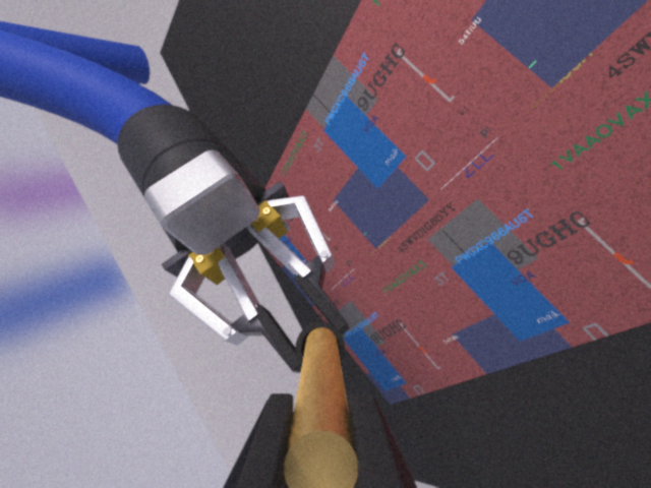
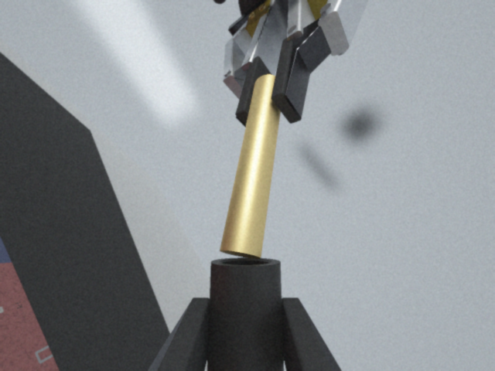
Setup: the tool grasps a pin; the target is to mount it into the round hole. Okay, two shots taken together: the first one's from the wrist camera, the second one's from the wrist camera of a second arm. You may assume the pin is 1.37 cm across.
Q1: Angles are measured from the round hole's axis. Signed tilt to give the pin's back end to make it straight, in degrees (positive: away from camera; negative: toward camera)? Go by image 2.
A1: -11°

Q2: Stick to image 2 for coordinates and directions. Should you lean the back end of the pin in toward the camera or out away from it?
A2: toward

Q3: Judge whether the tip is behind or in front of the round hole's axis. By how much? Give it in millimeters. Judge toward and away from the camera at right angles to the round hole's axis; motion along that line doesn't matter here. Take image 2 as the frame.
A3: in front, 1 mm
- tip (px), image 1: [321, 342]
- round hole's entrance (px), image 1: [320, 347]
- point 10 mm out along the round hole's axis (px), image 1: [320, 348]
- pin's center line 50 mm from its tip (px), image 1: [321, 398]
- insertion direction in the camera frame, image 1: [-0.02, 0.30, 0.95]
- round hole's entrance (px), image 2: [245, 261]
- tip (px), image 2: [240, 254]
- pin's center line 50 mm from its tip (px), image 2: [261, 131]
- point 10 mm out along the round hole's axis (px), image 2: [245, 230]
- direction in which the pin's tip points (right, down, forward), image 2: [-0.16, 0.90, -0.40]
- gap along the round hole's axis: 2 mm
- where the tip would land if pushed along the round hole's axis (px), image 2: [240, 261]
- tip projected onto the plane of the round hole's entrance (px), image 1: [321, 342]

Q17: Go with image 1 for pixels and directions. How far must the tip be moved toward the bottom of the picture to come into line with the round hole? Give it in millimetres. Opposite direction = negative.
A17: 2

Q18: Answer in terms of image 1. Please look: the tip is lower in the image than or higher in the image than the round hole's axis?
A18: higher
